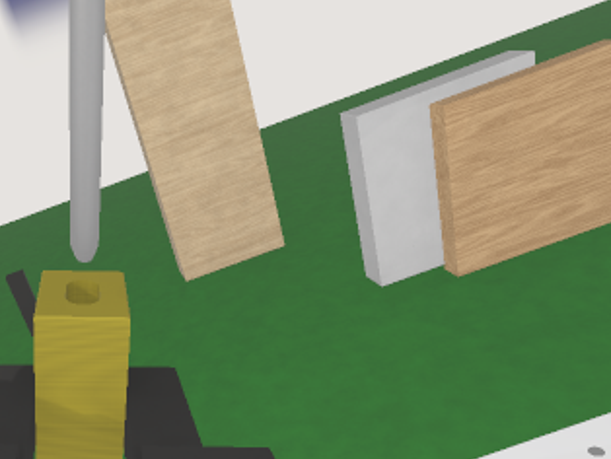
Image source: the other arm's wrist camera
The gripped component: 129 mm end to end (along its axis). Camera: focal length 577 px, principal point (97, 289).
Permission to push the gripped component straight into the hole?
Not yet. Swing the gripped component's back end 12° away from the viewer, pivoting on its leading end. Roll it 2° anticlockwise, as seen from its back end. Then guide it straight in.

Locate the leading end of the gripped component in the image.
(84, 253)

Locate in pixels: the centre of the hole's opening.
(82, 291)

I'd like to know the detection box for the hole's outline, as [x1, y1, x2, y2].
[65, 280, 99, 304]

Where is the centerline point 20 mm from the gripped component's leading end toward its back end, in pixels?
(85, 165)

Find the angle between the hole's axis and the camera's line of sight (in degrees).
66

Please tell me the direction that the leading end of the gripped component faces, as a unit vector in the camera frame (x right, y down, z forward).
[-0.02, 0.81, 0.59]

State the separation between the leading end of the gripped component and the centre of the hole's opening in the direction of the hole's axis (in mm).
9

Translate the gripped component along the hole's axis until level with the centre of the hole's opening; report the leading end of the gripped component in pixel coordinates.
(84, 292)
